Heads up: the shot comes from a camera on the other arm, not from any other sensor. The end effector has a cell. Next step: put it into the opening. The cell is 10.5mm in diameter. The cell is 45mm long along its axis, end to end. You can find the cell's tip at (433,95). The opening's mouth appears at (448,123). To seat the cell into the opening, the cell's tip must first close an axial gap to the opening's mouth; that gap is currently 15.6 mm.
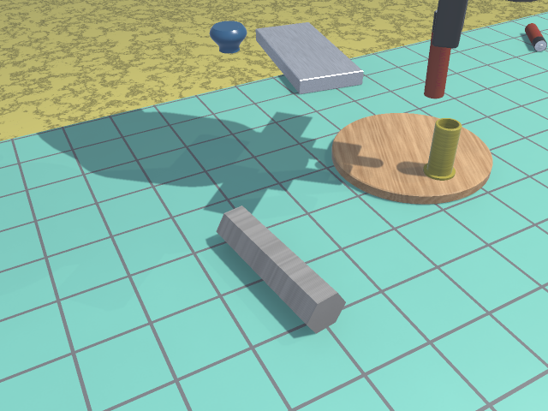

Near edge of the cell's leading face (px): (432,98)
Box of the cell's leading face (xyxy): [424, 91, 443, 99]
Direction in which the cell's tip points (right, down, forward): [0.04, 0.81, 0.58]
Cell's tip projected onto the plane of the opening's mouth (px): (429,120)
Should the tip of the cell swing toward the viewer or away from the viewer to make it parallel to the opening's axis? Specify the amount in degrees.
Away, 1°
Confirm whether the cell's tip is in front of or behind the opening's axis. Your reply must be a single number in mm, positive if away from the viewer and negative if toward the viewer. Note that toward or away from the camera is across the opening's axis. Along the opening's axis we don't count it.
0
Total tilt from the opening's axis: 2°
